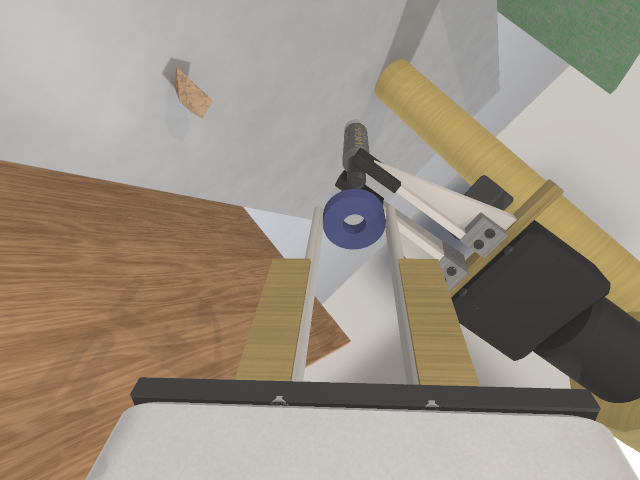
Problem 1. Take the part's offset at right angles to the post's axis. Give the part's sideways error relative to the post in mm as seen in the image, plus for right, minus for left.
-1.6 mm
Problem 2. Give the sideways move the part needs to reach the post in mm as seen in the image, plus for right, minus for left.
+1.6 mm
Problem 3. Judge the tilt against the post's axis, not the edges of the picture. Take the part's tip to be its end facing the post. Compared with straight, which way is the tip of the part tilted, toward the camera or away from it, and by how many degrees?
Toward the camera, 6°
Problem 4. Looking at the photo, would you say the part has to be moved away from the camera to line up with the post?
No
